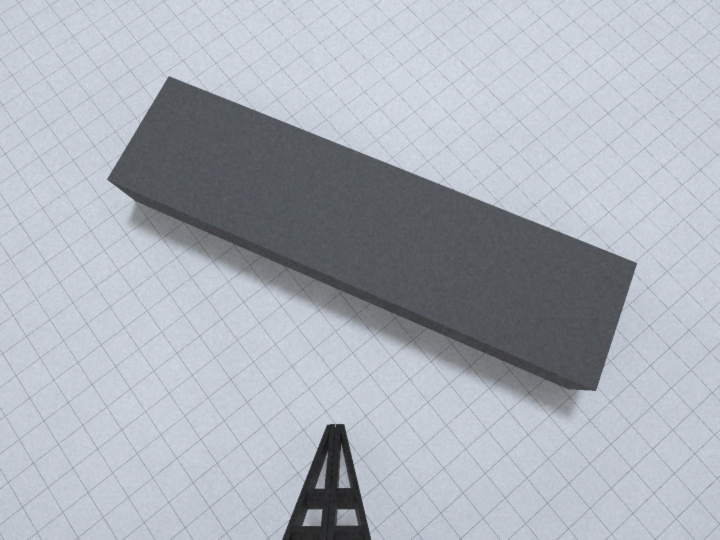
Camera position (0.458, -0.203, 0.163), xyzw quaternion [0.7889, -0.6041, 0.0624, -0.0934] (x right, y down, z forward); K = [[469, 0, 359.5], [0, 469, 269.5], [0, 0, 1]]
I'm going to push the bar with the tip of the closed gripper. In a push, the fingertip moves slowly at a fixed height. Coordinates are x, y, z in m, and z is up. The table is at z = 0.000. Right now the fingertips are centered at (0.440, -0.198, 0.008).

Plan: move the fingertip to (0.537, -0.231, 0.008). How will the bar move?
It slides, and turns counterclockwise by about 35° (seen from above).
